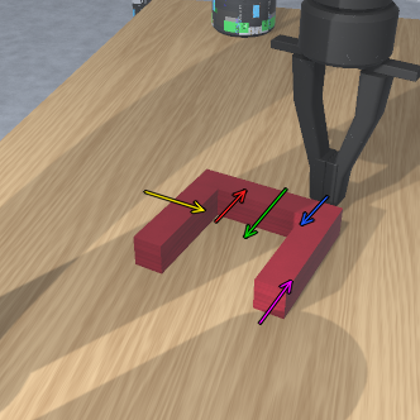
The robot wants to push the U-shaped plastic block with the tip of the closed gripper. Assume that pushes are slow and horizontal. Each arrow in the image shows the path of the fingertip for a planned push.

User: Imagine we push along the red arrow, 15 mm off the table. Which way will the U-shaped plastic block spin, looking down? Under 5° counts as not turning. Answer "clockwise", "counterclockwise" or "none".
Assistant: clockwise
